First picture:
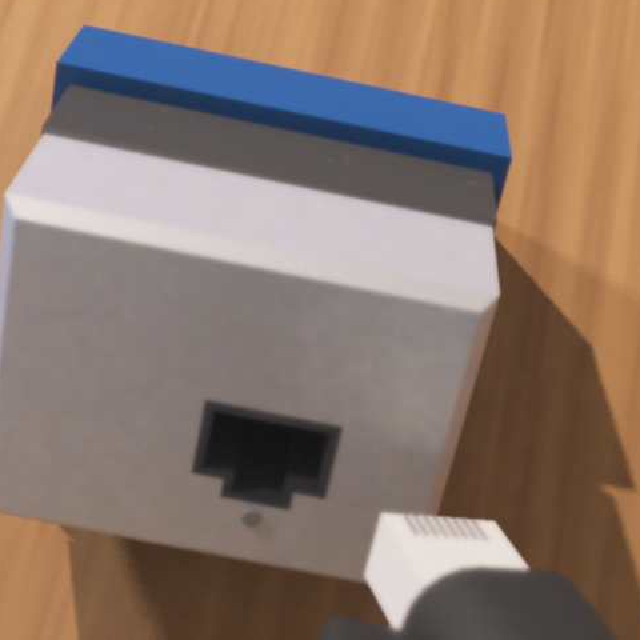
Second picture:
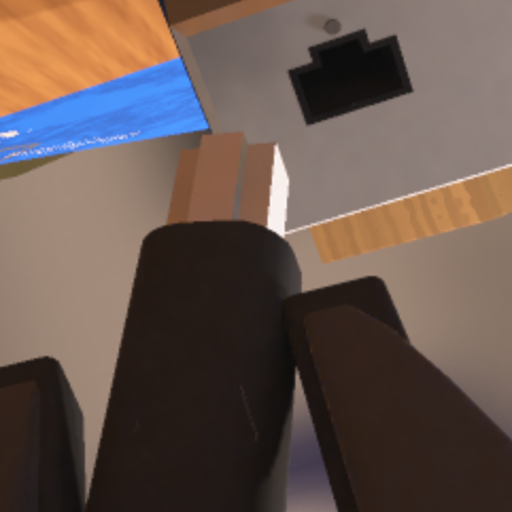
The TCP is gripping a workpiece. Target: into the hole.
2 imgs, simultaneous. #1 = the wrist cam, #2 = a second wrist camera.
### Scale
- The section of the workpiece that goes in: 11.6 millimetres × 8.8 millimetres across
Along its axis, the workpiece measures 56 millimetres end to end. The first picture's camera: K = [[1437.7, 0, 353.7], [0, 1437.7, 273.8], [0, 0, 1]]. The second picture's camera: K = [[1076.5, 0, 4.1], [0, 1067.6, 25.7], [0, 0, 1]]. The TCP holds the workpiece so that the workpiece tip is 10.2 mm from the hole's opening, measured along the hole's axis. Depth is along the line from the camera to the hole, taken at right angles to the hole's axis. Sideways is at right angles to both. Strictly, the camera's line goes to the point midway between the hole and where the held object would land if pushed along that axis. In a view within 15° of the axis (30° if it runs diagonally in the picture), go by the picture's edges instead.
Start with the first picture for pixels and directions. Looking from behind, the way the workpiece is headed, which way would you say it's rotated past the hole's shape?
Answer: Clockwise.
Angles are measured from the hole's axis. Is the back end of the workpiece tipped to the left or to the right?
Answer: right
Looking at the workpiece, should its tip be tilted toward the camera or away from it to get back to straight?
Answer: toward
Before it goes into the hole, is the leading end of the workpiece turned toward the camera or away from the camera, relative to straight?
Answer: away
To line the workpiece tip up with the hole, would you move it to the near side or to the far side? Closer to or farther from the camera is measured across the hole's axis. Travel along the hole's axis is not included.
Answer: near side
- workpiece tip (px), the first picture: (428, 546)
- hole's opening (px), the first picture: (266, 450)
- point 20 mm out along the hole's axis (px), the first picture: (244, 575)
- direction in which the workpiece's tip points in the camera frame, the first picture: [-0.28, -0.35, 0.89]
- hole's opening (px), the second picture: (350, 81)
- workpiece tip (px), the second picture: (234, 163)
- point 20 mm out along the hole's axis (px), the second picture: (395, 168)
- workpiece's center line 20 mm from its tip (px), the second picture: (215, 297)
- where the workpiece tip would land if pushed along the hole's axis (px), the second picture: (222, 120)
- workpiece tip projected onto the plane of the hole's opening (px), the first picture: (428, 485)
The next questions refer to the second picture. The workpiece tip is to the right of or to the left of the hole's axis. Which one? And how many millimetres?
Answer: left, 16.7 mm
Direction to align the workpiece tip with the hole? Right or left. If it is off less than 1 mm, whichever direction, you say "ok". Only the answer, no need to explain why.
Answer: right
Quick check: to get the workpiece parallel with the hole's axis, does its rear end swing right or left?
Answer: right
